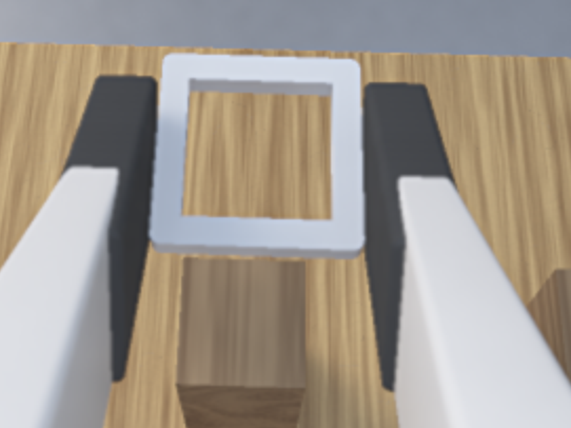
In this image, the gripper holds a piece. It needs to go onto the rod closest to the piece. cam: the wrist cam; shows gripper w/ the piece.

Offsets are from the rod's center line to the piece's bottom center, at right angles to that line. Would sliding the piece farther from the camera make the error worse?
Yes
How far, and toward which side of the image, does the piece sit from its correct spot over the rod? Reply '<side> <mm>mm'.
right 2mm
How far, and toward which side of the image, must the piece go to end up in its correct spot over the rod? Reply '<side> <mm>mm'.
left 2mm
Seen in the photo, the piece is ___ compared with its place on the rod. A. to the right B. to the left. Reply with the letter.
A
